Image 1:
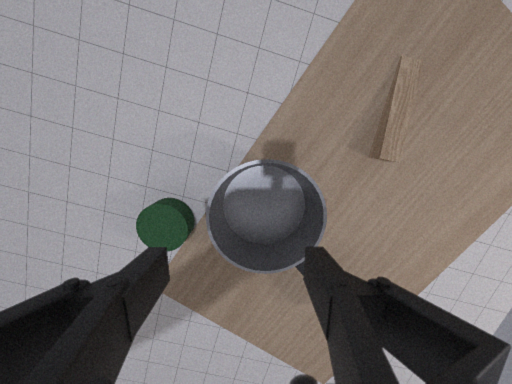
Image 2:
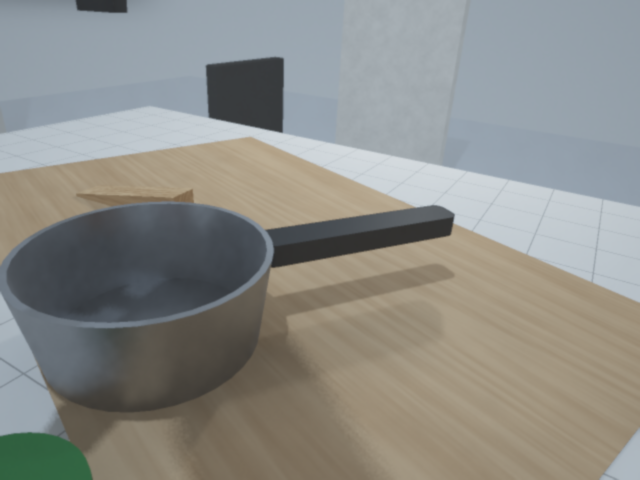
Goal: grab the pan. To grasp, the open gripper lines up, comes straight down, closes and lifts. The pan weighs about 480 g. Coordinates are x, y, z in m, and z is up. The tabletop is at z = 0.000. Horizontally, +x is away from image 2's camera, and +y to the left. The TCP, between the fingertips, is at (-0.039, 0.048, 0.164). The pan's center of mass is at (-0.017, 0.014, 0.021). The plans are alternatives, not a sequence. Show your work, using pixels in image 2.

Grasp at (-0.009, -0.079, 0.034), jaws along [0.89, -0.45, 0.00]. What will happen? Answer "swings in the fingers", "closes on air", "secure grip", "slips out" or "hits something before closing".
Open fingertips: (311, 310) and (363, 254)
Their height above the table: 0.034 m
Way in: a finger hits the pan at (367, 232).
Answer: hits something before closing

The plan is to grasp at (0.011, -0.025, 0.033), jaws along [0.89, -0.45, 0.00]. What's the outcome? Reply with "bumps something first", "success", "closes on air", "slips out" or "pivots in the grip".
Open fingertips: (213, 285) and (279, 236)
Their height above the table: 0.033 m
Way in: clear.
The fingers overlap it by 0.021 m from their tips.
Width at the pads: 0.016 m
Once gripped, the pads press on it about 20° from head-on.
Weight: about 480 g
Center of mass: (172, 299), 0.053 m horizontally from the middle of where it's gripped
That's more twist than the pads can resist.
Answer: pivots in the grip
